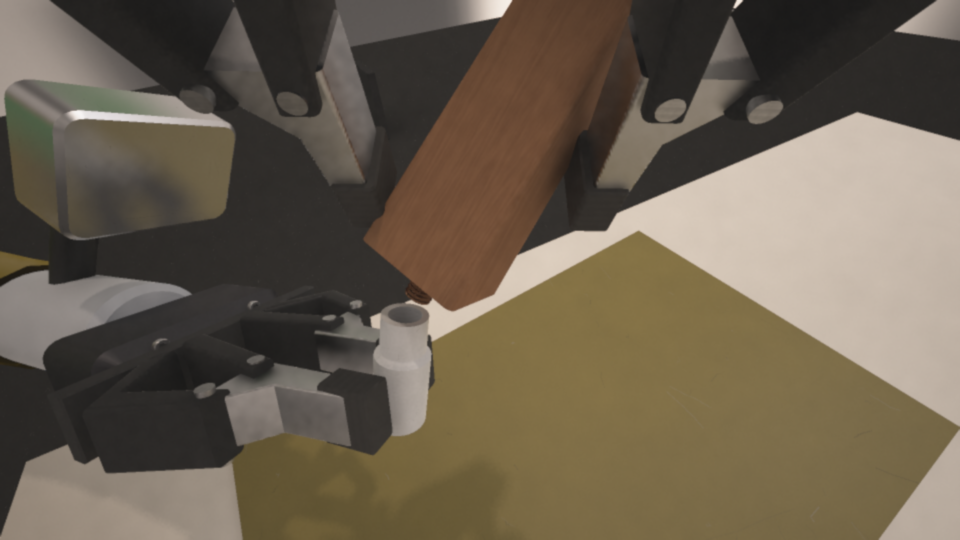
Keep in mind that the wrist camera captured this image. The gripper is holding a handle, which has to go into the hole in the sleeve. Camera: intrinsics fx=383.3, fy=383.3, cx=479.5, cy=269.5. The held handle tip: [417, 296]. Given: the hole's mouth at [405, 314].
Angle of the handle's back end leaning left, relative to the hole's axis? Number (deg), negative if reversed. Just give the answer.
-24

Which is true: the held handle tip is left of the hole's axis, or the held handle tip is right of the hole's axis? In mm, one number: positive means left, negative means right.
-3.0

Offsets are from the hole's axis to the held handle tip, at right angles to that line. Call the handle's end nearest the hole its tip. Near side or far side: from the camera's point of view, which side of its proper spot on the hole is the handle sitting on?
Far side
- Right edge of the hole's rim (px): [422, 315]
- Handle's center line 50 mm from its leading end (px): [514, 135]
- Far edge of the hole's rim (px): [406, 306]
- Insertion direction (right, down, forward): [-0.12, 0.92, 0.37]
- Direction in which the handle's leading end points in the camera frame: [-0.52, 0.80, 0.30]
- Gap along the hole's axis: 4.0 mm
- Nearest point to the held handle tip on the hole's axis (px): [406, 301]
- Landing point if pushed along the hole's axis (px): [416, 309]
